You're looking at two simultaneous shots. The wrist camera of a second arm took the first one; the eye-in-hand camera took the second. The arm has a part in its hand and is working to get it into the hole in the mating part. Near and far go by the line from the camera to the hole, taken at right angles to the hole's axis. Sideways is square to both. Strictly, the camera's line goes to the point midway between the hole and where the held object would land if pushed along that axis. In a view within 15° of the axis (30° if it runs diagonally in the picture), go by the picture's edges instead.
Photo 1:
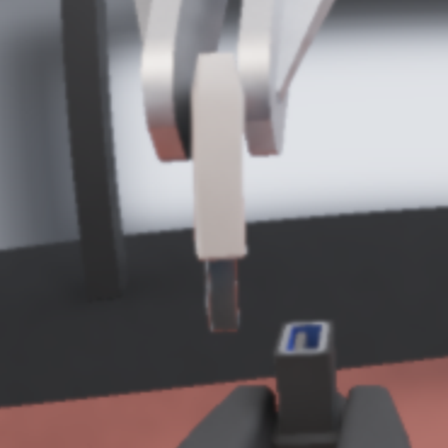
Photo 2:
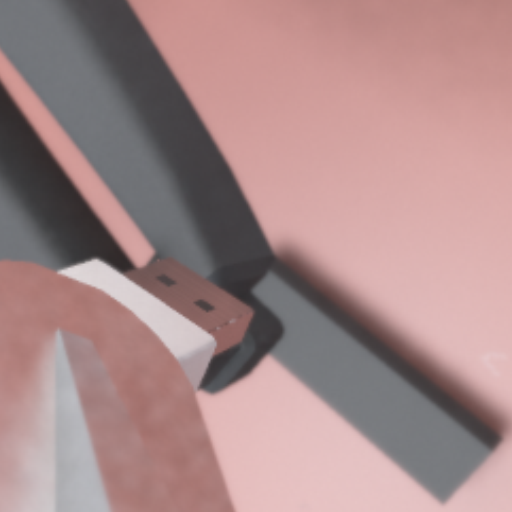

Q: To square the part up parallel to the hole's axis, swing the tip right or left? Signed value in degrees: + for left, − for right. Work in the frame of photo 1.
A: -2
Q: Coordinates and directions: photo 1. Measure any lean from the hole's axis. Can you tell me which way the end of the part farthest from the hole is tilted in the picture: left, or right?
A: Right
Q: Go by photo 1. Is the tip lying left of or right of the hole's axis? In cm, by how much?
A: 1.3 cm left
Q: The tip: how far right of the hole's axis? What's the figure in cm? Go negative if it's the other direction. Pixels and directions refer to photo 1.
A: -1.3
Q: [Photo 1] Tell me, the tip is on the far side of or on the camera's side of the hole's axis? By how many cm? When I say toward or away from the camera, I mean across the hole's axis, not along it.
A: 0.6 cm to the far side
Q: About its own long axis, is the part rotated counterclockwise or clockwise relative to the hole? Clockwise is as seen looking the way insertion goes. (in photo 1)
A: Counterclockwise
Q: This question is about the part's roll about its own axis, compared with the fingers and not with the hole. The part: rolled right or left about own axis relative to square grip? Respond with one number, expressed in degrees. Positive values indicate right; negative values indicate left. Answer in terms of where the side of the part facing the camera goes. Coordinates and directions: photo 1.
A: +14
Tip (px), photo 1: [222, 320]
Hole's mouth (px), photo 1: [304, 337]
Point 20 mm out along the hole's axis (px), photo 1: [297, 212]
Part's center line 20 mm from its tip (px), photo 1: [217, 198]
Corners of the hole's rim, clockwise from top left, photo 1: [292, 325], [322, 324], [318, 350], [285, 351]
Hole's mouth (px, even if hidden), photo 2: [129, 346]
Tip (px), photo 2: [205, 298]
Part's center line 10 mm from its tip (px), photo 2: [156, 319]
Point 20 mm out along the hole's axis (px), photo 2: [28, 390]
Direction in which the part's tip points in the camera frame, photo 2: [0.67, -0.14, 0.73]
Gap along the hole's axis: 0.2 cm
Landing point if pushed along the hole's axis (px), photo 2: [214, 294]
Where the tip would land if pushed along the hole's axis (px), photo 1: [223, 332]
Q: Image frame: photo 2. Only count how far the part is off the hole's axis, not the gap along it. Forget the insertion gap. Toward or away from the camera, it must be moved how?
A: Away from the camera
